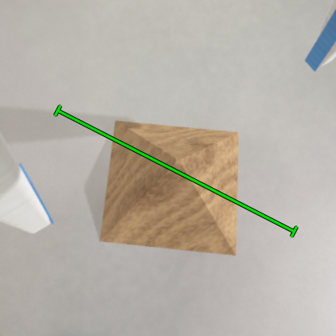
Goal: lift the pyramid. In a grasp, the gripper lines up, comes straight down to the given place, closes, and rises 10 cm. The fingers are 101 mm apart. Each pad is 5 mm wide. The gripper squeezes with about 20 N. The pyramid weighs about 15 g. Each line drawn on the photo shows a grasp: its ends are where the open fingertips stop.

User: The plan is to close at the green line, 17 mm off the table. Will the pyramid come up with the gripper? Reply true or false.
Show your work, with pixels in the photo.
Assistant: Open fingertips: (57, 110) and (294, 231)
Way in: clear.
The fingers overlap it by 8 mm from their tips.
They meet a corner or a slope.
That's too steep for friction to hold.
Answer: false
